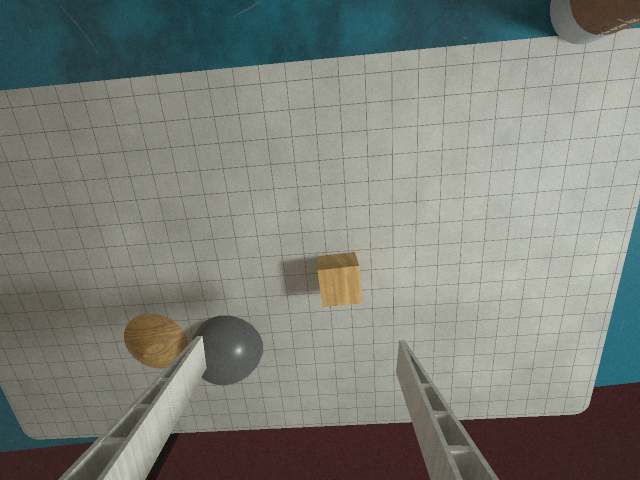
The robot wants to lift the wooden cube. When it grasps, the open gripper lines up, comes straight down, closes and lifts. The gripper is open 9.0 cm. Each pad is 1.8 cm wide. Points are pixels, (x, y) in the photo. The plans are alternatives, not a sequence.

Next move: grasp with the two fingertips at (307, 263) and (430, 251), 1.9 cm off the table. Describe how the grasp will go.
It slips out as the fingers close.

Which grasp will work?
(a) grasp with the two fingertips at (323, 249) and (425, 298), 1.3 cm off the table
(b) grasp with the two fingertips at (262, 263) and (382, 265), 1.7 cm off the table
(b)

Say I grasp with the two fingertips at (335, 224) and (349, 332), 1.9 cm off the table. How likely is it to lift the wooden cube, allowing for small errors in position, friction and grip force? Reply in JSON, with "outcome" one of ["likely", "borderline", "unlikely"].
{"outcome": "likely"}

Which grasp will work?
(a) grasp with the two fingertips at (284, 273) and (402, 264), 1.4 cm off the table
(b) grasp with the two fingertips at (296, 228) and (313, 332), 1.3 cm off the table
(a)

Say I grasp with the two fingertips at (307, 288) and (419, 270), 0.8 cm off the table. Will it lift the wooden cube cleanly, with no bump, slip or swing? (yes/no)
yes

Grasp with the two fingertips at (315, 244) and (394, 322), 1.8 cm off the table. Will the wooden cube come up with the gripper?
Yes.
